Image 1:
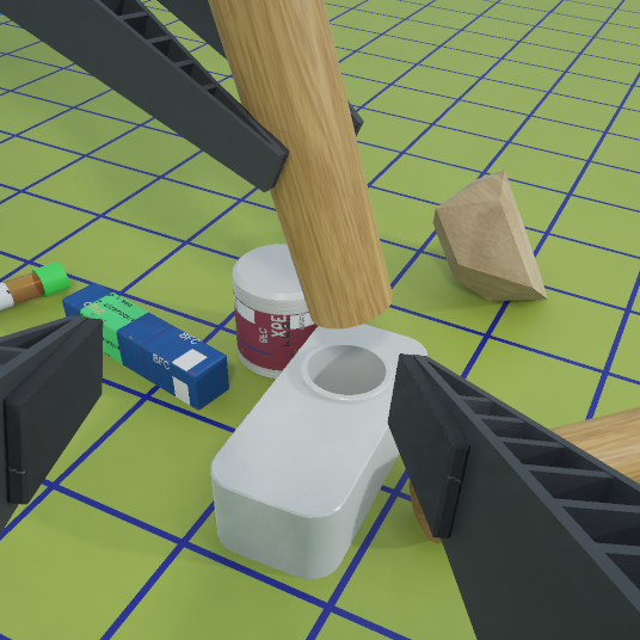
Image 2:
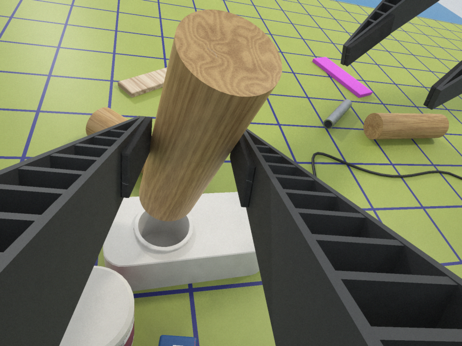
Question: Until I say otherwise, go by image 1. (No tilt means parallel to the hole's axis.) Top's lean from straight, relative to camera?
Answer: 3° away from the camera.

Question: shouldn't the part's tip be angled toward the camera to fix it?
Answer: no

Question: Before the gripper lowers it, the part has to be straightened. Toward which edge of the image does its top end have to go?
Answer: Right
